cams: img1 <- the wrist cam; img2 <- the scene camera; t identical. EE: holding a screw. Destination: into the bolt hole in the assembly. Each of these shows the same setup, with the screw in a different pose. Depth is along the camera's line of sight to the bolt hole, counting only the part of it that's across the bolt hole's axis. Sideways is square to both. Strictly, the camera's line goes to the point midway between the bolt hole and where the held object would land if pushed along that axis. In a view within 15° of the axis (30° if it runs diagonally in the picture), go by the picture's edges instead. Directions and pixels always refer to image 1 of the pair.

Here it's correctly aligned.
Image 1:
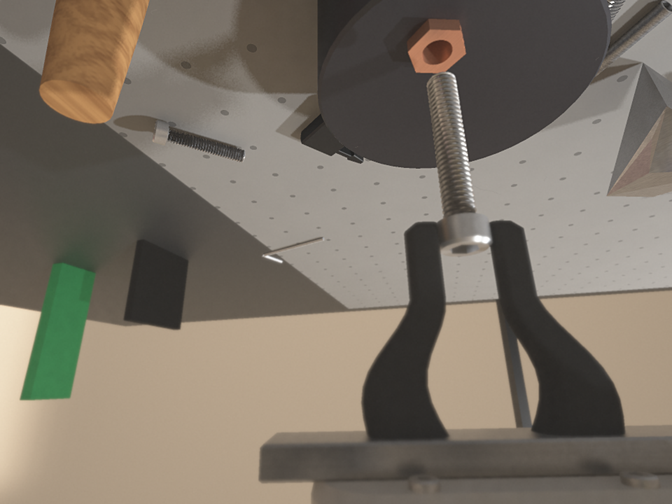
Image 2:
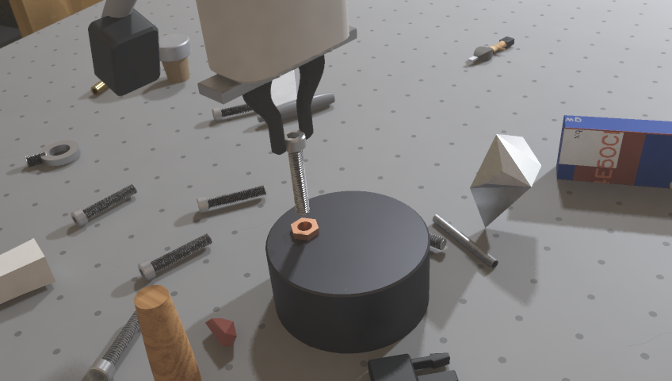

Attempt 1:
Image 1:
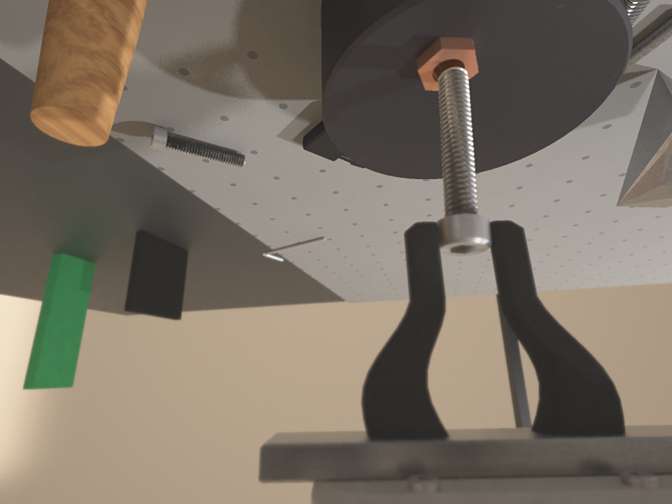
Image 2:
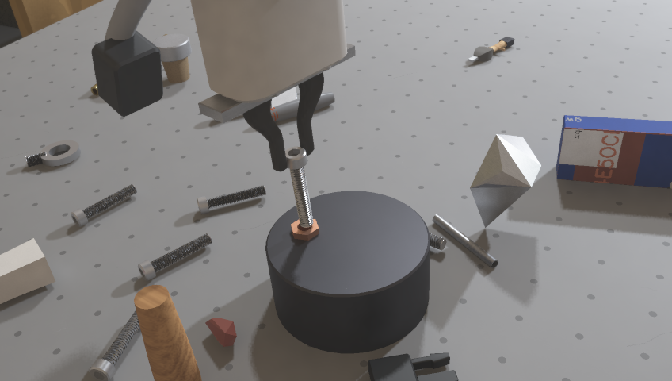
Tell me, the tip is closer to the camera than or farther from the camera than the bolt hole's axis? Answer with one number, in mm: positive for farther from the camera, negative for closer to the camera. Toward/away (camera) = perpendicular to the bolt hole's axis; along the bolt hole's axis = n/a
+1.0
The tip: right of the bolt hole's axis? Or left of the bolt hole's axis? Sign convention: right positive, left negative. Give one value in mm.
+1.0
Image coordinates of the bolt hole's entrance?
[448, 71]
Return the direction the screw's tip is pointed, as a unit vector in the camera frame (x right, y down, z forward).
[0.04, -0.95, 0.29]

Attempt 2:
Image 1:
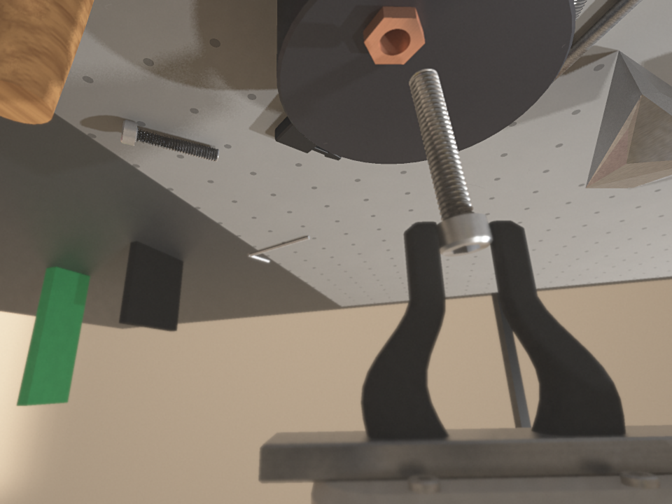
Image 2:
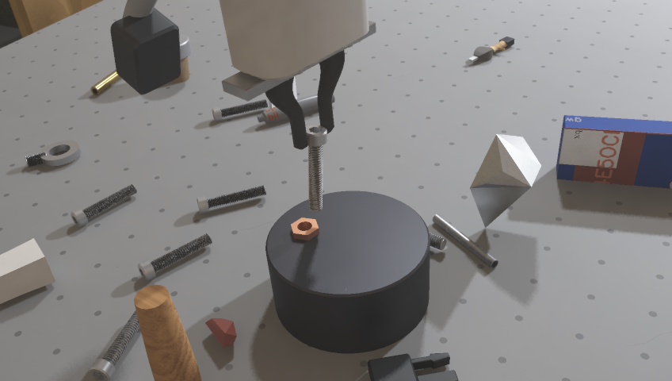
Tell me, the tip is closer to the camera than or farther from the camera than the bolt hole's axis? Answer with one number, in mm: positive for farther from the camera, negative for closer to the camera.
+4.9
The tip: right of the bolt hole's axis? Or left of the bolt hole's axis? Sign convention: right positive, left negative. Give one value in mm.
+6.2
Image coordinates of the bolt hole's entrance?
[394, 42]
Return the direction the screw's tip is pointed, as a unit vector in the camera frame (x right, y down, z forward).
[-0.13, -0.95, 0.29]

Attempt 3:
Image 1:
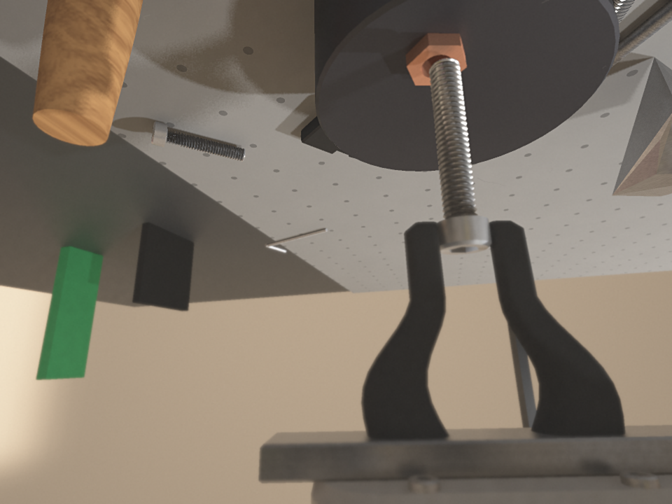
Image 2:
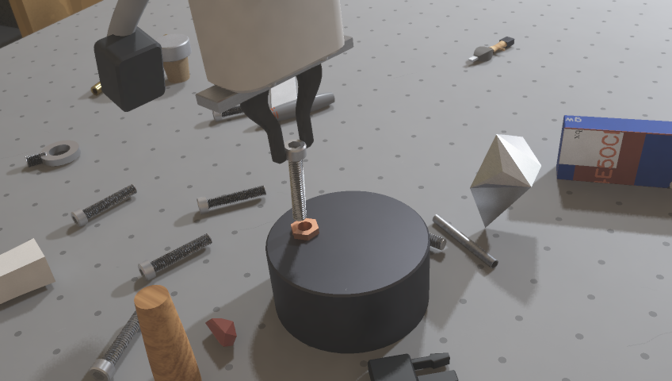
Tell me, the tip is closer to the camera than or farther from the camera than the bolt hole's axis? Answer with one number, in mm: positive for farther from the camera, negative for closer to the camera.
-3.6
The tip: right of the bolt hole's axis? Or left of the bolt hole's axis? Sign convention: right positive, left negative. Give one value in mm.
+1.9
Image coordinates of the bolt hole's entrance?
[436, 66]
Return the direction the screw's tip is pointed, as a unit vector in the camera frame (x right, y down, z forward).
[-0.03, -0.98, 0.22]

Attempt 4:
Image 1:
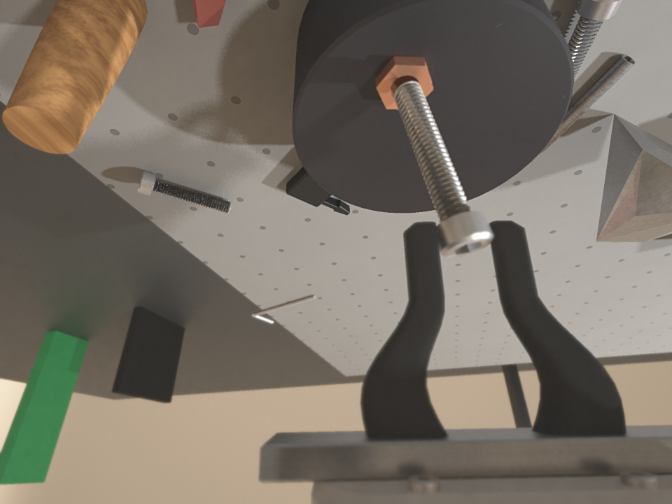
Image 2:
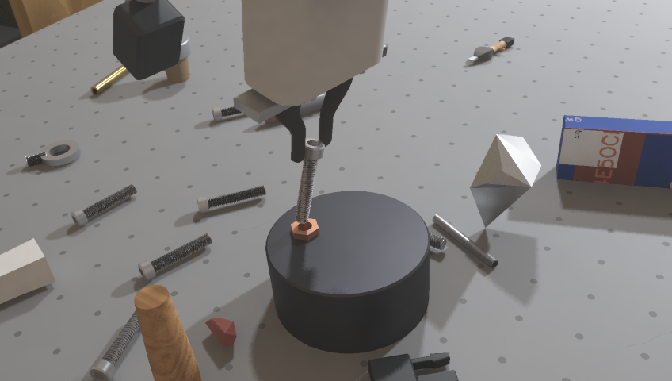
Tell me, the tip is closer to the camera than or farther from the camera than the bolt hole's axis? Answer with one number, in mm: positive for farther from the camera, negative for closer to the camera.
-1.9
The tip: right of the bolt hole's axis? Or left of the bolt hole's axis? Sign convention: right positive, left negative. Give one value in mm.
+0.4
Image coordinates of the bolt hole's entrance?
[404, 88]
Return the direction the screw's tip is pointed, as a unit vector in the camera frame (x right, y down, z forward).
[-0.22, -0.90, 0.38]

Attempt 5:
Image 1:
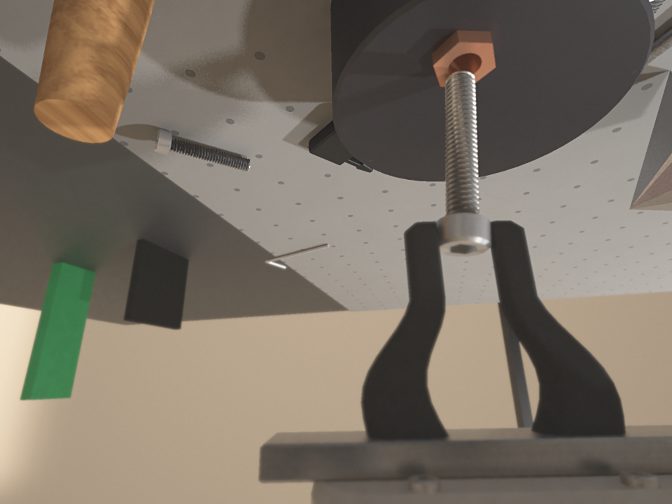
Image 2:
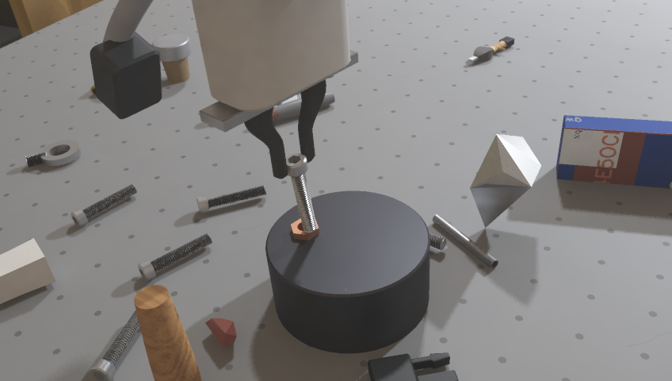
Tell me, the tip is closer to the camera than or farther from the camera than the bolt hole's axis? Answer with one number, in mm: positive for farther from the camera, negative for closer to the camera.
+4.1
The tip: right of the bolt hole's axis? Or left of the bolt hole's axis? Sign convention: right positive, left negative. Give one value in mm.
-1.7
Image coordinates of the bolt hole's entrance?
[464, 66]
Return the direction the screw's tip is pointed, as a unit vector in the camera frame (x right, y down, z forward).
[0.09, -0.94, 0.32]
